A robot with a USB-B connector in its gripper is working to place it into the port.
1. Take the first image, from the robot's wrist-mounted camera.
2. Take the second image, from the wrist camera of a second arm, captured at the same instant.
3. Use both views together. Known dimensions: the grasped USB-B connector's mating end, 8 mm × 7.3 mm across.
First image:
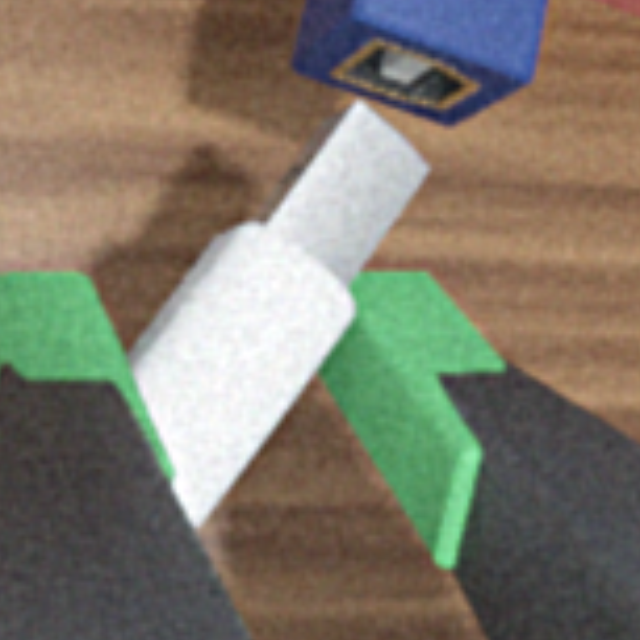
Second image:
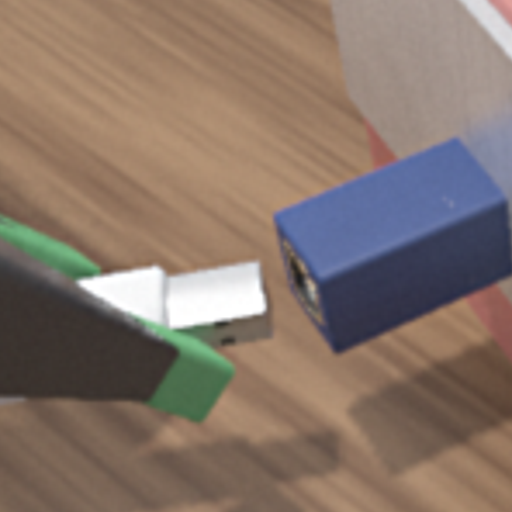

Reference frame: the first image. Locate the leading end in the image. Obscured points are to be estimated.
x=379, y=141
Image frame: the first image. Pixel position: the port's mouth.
x=406, y=77
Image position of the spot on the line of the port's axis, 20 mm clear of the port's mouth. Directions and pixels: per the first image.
x=344, y=342
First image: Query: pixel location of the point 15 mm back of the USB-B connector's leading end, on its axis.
x=262, y=304
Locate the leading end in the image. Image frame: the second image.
x=267, y=303
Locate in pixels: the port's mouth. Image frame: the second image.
x=303, y=285
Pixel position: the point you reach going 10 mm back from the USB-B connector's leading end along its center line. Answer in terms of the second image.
x=189, y=316
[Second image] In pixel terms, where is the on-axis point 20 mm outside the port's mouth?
x=158, y=348
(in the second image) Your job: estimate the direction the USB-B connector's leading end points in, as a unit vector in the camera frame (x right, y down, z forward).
[0.98, -0.18, 0.09]
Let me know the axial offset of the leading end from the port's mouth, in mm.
4.9 mm
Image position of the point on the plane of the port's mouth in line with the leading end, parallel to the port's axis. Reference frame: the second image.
x=302, y=287
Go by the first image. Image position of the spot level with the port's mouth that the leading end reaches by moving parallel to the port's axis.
x=393, y=78
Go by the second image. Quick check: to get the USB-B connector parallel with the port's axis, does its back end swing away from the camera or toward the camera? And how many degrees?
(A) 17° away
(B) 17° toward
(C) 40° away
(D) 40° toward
B
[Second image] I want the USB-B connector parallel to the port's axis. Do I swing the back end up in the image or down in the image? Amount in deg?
down, 14°
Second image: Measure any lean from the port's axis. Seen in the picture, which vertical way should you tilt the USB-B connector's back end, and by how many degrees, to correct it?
Down, 14°
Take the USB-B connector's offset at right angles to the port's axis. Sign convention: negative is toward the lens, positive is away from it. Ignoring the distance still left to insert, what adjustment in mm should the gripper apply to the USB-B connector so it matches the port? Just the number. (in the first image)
-0.8
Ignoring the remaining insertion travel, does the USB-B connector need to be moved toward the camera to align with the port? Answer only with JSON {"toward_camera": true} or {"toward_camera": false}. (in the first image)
{"toward_camera": true}
